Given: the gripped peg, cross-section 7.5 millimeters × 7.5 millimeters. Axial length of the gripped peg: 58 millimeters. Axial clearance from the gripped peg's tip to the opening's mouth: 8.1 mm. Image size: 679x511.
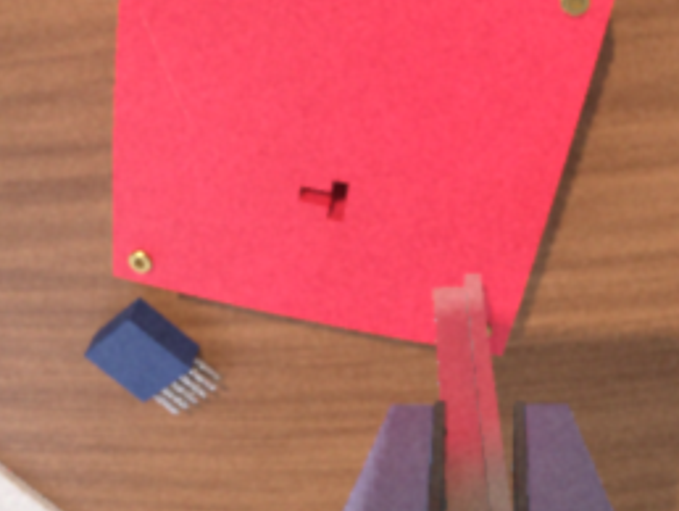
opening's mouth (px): [322, 198]
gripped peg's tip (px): [456, 291]
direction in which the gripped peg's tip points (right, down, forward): [-0.08, -0.44, 0.90]
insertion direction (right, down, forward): [0.01, -0.44, 0.90]
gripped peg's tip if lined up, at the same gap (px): [314, 226]
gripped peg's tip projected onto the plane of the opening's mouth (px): [457, 261]
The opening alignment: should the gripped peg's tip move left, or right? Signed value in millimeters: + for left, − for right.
24
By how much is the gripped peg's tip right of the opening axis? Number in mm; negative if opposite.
24
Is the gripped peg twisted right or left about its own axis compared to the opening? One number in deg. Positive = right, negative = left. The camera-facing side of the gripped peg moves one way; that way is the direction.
-13
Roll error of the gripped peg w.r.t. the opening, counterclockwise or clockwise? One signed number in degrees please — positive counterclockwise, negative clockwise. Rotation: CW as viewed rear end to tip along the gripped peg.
13
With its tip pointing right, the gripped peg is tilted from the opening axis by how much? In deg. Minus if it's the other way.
-5
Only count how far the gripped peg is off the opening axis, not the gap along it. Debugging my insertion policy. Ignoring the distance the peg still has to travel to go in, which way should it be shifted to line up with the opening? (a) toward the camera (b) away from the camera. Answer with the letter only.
a
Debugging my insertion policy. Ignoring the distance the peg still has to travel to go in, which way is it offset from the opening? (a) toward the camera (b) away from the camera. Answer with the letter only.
b
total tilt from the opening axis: 5°
